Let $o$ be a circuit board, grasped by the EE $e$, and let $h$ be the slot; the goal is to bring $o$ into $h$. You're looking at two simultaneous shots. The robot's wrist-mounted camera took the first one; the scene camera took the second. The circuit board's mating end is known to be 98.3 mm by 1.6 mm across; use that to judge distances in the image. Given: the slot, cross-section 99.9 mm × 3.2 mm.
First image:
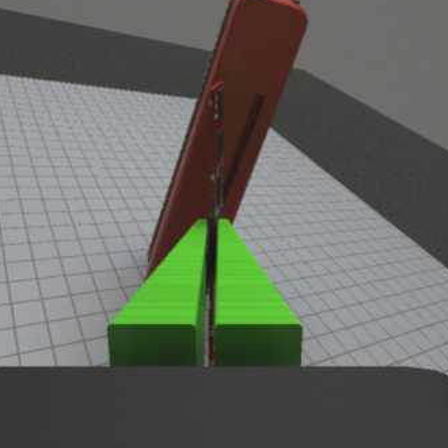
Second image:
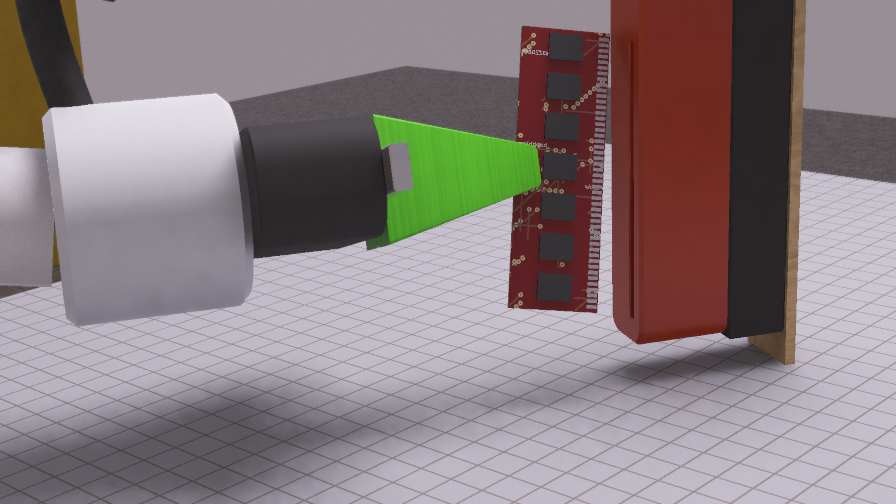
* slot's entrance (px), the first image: (219, 208)
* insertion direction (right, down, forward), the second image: [0.96, -0.12, 0.26]
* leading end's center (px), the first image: (220, 210)
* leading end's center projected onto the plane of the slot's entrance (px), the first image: (220, 197)
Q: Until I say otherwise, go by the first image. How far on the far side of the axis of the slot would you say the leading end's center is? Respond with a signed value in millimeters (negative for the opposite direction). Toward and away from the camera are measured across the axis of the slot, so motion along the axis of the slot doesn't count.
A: -5
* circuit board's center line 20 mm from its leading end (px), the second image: (547, 168)
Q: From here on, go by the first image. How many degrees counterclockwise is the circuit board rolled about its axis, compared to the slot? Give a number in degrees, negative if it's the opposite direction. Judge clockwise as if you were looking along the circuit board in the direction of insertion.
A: 18
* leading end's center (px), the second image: (603, 172)
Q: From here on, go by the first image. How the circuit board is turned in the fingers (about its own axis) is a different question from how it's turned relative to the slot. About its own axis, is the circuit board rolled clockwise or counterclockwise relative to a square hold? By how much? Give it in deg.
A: 0°
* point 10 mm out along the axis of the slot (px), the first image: (219, 222)
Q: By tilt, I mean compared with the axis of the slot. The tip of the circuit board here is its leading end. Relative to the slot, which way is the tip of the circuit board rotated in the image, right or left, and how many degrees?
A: Right, 5 degrees
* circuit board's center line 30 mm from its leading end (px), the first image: (212, 245)
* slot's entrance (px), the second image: (631, 184)
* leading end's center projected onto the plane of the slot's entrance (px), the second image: (629, 169)
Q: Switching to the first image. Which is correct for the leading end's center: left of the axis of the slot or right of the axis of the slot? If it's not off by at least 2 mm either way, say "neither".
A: neither
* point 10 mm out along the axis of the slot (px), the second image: (604, 187)
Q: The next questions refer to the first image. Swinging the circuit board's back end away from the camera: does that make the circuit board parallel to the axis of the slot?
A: yes
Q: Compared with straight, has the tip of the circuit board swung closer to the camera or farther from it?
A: farther
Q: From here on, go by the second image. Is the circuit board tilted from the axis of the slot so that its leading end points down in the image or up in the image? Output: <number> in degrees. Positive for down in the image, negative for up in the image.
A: 10
